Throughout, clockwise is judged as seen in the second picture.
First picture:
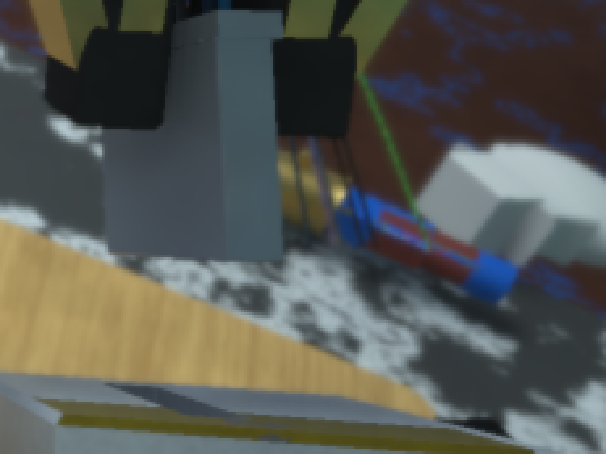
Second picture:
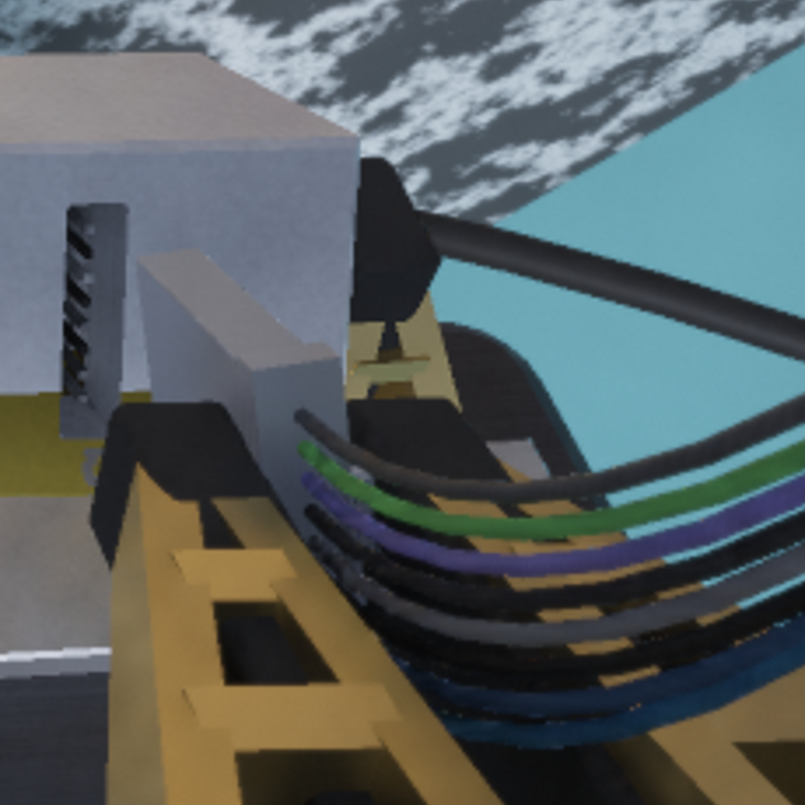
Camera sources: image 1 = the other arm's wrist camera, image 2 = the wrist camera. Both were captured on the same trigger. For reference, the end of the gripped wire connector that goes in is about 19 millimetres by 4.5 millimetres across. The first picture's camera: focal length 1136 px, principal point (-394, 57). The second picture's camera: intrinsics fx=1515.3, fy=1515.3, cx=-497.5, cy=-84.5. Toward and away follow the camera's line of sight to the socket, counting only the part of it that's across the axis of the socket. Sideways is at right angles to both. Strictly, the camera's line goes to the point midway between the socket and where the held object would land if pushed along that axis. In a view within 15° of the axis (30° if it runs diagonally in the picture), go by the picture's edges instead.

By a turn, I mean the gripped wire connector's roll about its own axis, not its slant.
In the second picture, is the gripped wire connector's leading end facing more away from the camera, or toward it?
away

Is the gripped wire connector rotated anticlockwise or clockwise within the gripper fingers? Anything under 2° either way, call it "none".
anticlockwise
